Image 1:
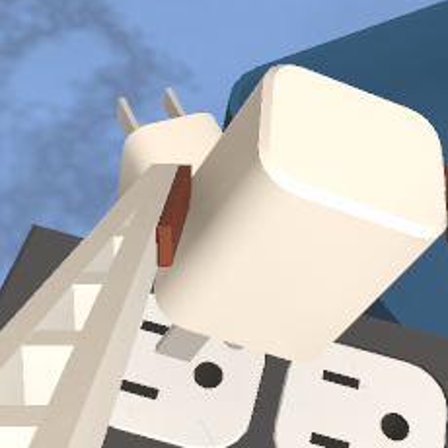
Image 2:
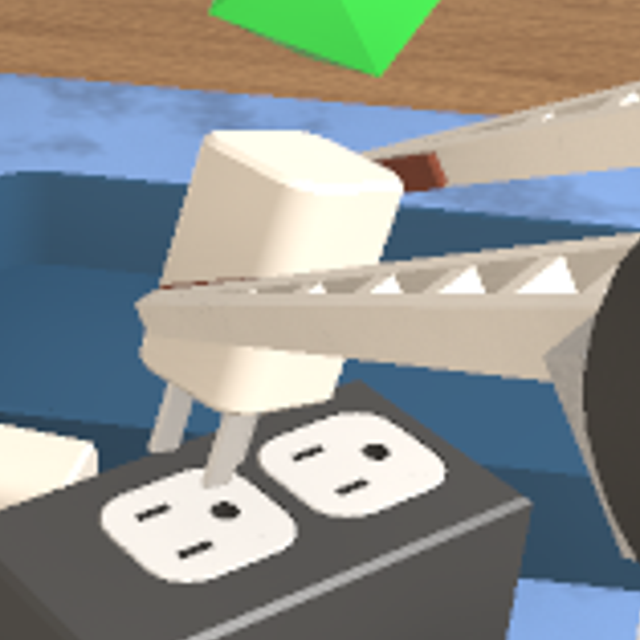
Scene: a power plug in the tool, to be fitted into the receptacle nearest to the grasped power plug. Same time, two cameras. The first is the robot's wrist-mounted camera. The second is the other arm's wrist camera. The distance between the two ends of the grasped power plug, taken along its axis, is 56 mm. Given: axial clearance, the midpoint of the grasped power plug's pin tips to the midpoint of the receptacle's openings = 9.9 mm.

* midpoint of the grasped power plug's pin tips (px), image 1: (202, 329)
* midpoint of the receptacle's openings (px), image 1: (176, 366)
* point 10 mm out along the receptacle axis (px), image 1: (183, 334)
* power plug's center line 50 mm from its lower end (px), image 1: (339, 167)
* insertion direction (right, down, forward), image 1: [-0.19, 0.78, 0.60]
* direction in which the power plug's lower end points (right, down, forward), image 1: [-0.47, 0.67, 0.58]
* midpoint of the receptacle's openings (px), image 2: (197, 521)
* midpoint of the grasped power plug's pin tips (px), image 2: (207, 464)
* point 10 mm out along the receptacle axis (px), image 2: (200, 474)
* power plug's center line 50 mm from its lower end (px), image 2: (295, 191)
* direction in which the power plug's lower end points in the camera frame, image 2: [-0.27, 0.86, 0.43]
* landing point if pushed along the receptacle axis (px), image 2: (204, 510)
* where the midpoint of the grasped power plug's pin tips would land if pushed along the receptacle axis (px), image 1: (195, 361)
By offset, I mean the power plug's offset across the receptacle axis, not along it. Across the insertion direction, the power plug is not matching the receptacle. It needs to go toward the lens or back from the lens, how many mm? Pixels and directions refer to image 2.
Toward the lens, 3.4 mm.
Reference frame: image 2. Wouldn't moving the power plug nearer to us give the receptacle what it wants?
Yes
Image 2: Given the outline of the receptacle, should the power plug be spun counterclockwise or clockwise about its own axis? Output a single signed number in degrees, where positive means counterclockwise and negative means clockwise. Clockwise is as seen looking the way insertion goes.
-10
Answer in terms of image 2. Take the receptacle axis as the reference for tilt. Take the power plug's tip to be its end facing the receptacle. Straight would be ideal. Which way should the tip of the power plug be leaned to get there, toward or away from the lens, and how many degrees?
Away from the lens, 11°
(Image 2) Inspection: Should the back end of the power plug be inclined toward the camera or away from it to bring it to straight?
The back end should be inclined 11° toward the camera.
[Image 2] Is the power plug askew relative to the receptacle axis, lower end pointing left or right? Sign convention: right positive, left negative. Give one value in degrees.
-13
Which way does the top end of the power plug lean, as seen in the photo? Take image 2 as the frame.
Right
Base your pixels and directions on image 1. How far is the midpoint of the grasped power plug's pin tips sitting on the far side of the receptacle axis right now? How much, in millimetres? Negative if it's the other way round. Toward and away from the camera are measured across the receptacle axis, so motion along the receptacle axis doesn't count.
1.7
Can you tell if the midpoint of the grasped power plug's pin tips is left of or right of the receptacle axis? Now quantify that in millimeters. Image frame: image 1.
right, 3.2 mm
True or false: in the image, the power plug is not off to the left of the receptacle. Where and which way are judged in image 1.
True
